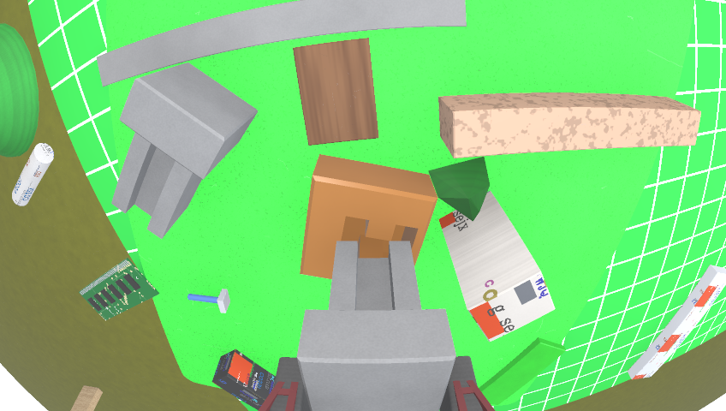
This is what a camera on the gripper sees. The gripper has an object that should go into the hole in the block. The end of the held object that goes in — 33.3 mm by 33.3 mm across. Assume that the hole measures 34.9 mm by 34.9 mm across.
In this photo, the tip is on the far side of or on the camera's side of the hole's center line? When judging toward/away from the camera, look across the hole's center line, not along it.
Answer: Far side
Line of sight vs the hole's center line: 36 deg
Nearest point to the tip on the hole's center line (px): (375, 262)
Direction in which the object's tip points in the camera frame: [0.00, -0.49, 0.87]
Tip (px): (373, 269)
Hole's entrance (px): (374, 251)
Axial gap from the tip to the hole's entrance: 0.87 cm
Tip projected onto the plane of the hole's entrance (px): (372, 258)
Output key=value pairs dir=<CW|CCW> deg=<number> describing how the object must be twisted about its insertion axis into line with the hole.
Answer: dir=CW deg=11
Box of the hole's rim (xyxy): [335, 217, 417, 282]
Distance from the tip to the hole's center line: 0.43 cm
